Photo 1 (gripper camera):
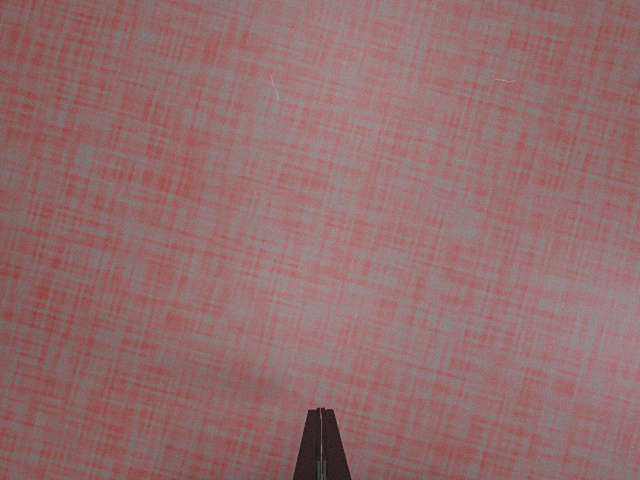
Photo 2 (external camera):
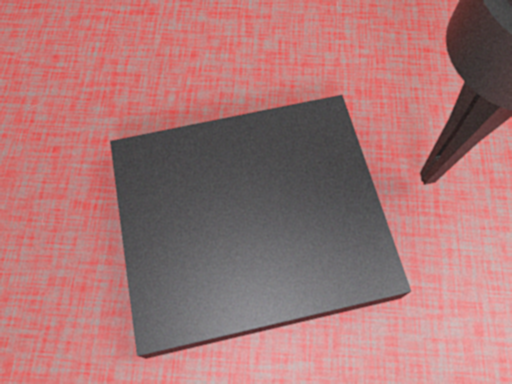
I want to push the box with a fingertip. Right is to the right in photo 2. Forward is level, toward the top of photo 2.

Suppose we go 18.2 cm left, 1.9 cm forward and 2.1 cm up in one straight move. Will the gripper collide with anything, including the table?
Yes.
